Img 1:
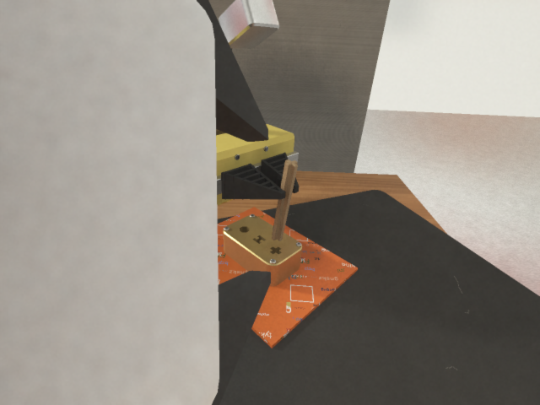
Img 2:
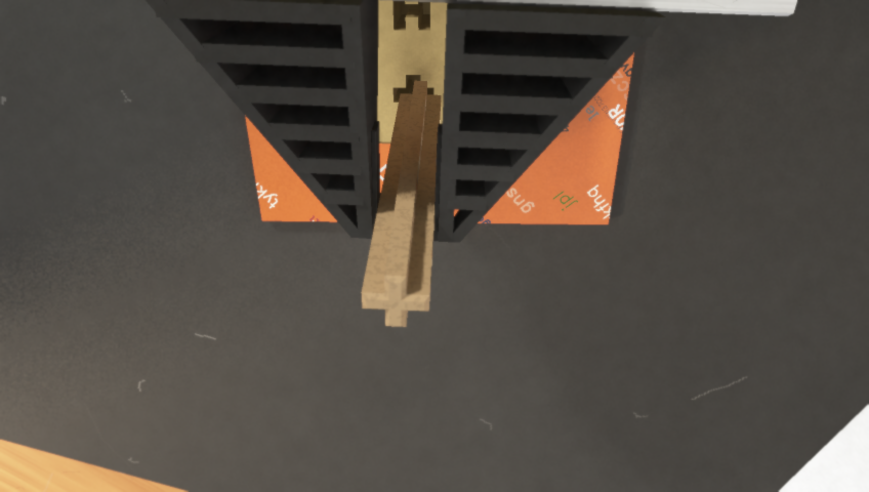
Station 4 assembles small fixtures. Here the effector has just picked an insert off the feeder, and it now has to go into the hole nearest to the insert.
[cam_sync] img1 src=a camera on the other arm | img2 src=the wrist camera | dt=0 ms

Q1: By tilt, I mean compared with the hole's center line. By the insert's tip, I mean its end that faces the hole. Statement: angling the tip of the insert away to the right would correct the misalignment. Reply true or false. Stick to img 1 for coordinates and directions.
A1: true

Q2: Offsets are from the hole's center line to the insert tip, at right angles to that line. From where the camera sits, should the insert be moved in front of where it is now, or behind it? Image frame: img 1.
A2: in front

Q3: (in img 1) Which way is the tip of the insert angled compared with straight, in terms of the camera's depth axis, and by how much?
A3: Away from the camera, 4°

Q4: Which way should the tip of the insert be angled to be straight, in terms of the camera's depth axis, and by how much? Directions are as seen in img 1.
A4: Toward the camera, 4°

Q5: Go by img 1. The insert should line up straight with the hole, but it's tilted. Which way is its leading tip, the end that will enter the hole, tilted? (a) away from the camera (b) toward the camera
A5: a
